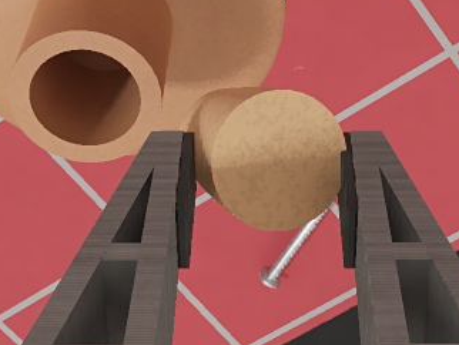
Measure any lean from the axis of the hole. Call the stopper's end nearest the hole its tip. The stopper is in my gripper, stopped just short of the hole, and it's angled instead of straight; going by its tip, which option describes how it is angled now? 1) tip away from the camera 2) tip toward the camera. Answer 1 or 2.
1
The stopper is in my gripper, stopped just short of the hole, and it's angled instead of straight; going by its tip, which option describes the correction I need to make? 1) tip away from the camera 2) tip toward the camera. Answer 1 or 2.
2
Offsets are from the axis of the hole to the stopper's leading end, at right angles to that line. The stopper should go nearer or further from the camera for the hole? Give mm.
Further, 5 mm.
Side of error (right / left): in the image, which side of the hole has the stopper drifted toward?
Right
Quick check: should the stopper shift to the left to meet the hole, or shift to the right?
It should shift to the left.
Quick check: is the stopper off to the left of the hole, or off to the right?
It's off to the right.
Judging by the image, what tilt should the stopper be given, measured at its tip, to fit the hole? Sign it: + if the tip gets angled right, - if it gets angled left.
13°
